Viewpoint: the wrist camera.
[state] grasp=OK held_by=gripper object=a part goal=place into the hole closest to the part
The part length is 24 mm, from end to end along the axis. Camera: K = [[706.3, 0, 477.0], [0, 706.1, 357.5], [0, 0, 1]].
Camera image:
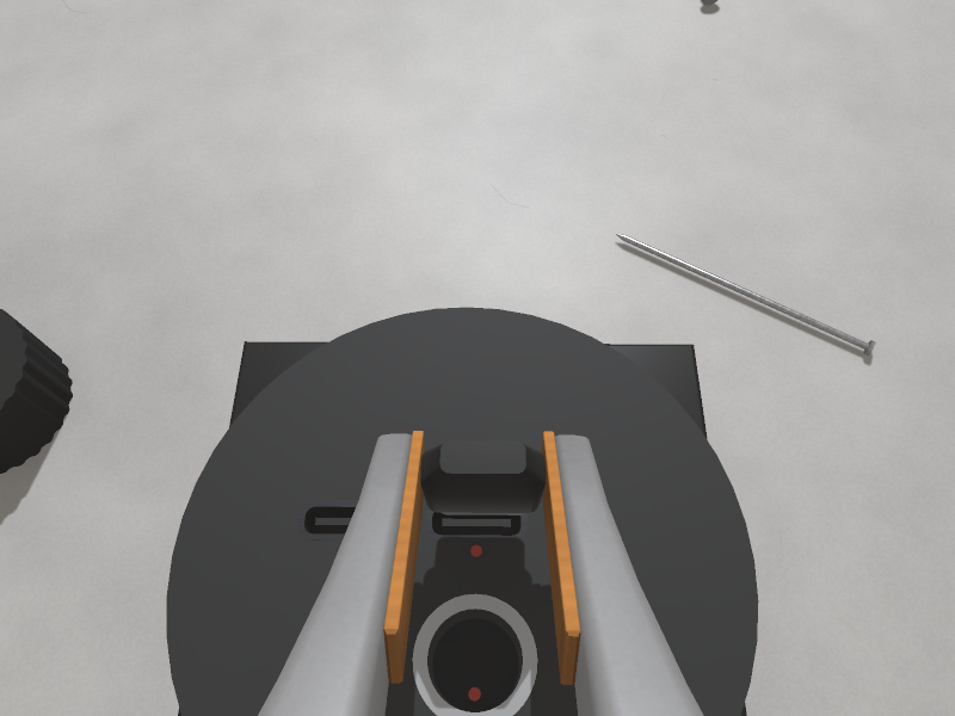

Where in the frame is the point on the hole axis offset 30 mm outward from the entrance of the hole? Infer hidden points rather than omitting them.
(475, 471)
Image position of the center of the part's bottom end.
(483, 502)
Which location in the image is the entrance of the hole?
(476, 521)
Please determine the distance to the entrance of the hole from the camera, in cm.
13.2 cm
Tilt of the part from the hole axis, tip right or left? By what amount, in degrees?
0 degrees
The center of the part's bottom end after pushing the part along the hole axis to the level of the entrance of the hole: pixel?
(482, 512)
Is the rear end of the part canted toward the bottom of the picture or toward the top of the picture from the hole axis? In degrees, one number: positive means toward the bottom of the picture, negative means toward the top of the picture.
0
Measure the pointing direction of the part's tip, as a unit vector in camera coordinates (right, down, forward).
[0.01, 0.45, 0.89]
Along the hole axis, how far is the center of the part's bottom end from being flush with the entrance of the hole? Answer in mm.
Unclear when looking along the axis: roughly 1 to 15 mm. A side view would settle it.
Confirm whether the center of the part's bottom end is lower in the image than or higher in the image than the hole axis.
Higher
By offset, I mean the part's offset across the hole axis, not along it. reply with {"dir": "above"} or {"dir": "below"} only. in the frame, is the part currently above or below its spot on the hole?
{"dir": "above"}
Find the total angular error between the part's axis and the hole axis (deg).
0 degrees
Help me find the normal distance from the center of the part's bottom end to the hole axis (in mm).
2.0 mm
